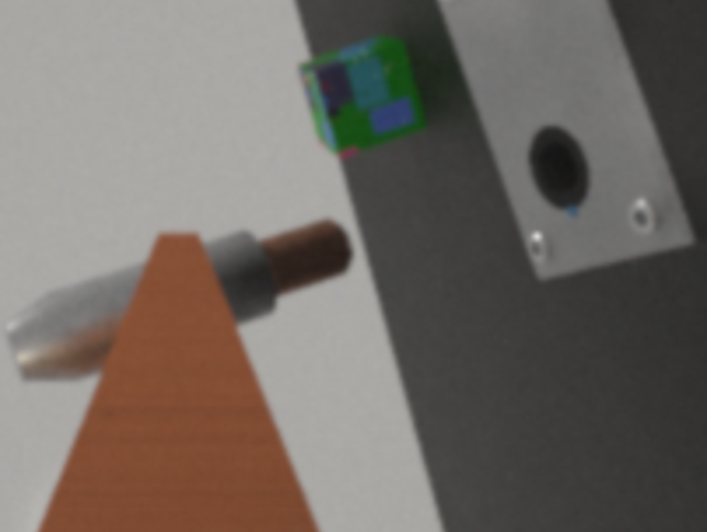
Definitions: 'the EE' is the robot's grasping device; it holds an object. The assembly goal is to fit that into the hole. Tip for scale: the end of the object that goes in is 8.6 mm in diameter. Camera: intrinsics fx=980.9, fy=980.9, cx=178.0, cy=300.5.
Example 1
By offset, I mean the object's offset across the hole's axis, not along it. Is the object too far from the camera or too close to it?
Too close to the camera, by 3.6 mm.

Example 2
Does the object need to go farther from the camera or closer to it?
Farther from the camera, by 3.6 mm.
